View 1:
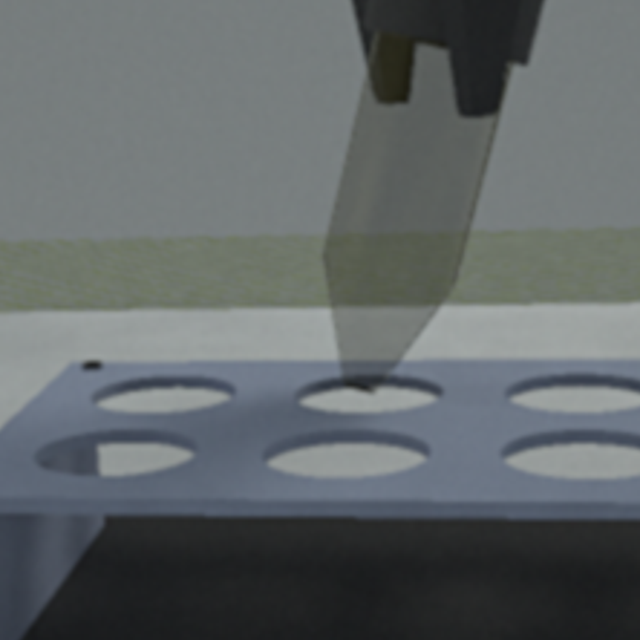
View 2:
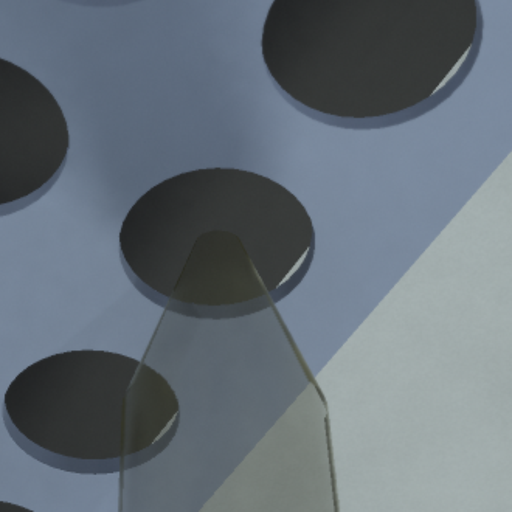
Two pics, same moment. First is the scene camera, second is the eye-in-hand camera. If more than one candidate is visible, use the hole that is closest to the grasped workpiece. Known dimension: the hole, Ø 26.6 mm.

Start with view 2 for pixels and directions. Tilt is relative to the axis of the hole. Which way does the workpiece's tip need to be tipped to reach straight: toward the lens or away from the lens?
Away from the lens, by 16°.

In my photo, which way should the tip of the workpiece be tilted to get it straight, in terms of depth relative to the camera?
Away from the camera
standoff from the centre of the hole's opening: 1.0 mm

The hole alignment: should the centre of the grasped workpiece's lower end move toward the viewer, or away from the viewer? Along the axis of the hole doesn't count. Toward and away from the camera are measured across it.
away

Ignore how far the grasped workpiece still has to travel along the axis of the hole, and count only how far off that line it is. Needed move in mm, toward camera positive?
-1.6 mm
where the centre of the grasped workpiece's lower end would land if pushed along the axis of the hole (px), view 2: (217, 237)
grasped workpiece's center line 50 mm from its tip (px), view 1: (430, 106)
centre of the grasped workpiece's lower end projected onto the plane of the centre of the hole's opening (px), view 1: (359, 393)
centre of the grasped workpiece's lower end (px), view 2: (218, 242)

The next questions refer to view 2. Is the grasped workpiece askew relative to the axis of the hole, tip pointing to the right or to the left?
right

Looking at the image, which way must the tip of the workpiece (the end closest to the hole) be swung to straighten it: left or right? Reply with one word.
left
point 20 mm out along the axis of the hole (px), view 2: (228, 371)
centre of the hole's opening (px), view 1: (368, 392)
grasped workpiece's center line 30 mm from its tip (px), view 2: (227, 489)
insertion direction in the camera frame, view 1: [0.05, 0.95, 0.31]
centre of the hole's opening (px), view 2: (216, 246)
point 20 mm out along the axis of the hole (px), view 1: (365, 281)
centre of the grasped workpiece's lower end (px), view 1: (359, 388)
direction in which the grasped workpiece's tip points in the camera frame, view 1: [-0.22, 0.95, 0.24]

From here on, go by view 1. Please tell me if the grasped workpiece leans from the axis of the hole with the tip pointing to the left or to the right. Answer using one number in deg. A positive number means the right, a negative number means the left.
-15

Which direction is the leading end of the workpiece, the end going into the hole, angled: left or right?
left
